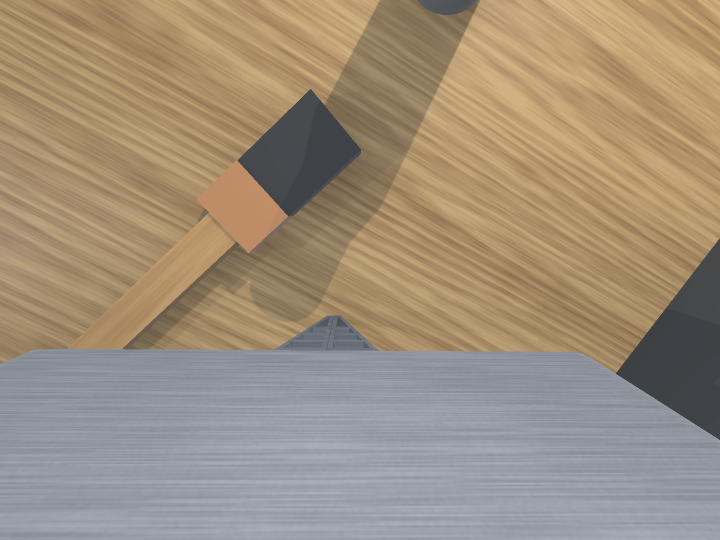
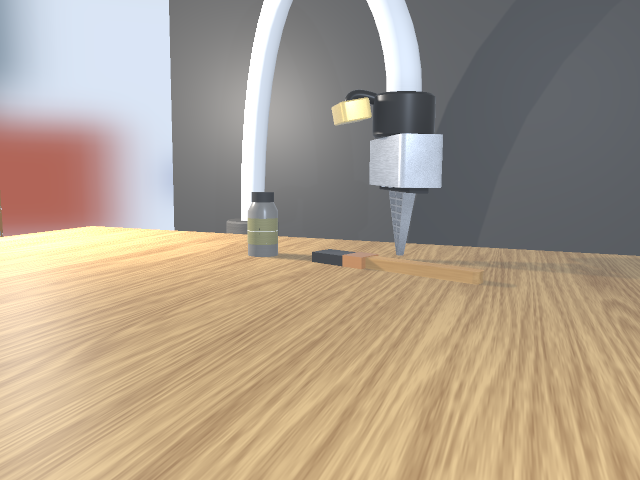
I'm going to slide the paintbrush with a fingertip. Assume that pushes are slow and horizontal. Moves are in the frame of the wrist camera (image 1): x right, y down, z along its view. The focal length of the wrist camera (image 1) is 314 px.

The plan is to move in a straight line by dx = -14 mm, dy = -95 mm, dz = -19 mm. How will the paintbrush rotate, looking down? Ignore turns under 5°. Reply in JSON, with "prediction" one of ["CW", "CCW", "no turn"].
{"prediction": "CCW"}
